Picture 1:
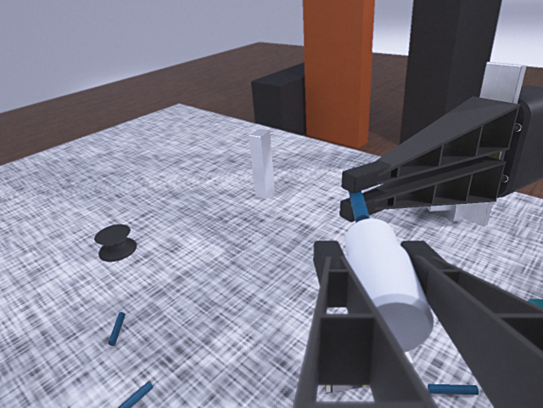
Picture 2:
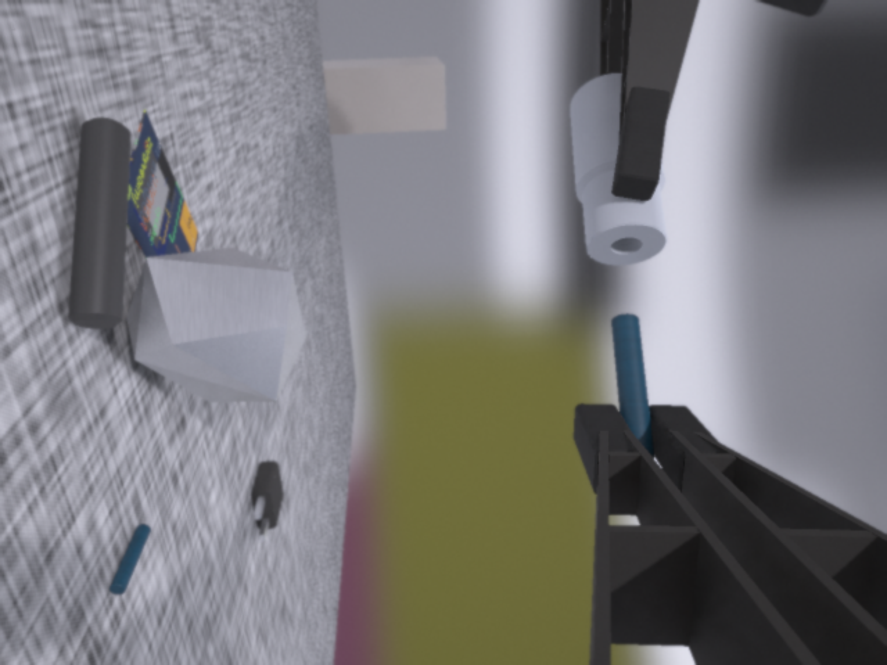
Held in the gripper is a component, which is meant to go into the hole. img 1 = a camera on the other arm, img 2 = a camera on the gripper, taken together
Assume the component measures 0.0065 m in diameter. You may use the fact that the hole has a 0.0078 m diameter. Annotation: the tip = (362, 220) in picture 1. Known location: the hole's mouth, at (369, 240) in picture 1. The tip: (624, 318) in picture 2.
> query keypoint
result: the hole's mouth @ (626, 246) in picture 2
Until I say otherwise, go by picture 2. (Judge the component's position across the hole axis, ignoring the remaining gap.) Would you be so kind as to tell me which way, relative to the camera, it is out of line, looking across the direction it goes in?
Toward the camera
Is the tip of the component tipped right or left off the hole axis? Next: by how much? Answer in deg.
0°
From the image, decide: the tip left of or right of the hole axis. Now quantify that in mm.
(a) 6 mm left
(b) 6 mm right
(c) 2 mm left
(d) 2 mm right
c
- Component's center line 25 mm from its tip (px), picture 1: (356, 196)
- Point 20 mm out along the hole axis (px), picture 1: (363, 216)
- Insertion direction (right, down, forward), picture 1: [-0.08, 0.43, -0.90]
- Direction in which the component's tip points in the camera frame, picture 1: [-0.08, 0.43, -0.90]
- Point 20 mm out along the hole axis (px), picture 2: (634, 317)
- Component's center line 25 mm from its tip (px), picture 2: (635, 419)
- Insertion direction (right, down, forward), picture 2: [0.03, -0.90, 0.43]
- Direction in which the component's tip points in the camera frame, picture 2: [0.03, -0.90, 0.43]
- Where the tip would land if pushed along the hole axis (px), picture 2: (617, 245)
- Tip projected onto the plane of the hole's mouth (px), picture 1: (369, 245)
